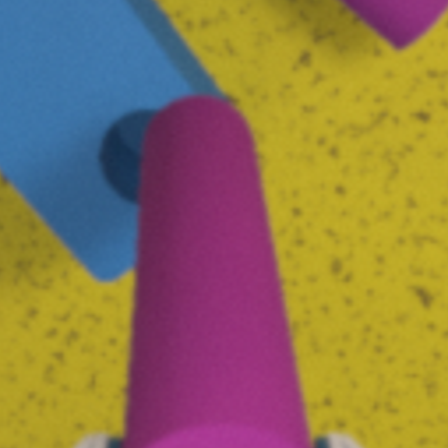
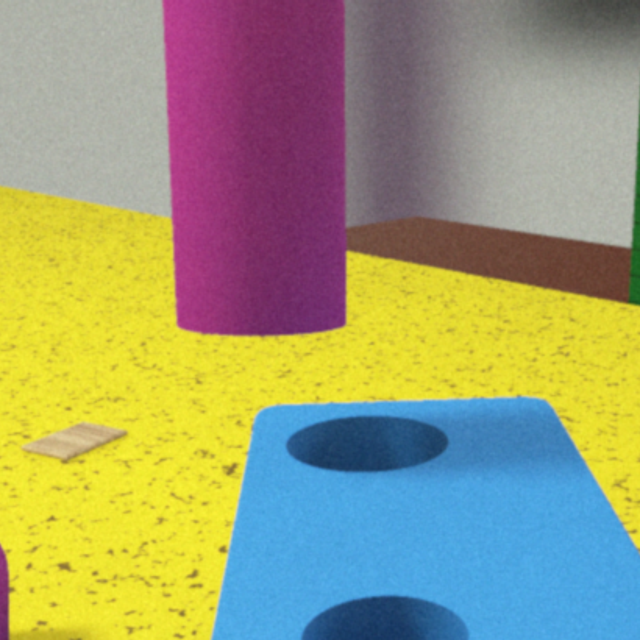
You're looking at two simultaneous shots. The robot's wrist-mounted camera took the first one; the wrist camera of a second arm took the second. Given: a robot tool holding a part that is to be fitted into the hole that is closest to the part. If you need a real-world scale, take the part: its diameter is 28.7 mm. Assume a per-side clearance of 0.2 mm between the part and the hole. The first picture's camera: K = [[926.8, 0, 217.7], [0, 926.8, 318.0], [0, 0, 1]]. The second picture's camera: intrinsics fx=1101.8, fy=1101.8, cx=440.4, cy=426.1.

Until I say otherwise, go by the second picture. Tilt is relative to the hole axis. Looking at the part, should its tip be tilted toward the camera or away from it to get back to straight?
away
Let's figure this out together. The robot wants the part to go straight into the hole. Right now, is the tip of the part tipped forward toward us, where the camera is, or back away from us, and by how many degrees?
Forward toward us, 6 degrees.
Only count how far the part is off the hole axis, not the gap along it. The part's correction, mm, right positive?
17.3 mm
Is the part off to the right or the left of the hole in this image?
The left
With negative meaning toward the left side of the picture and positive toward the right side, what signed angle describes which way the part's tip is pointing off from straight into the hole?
-2°
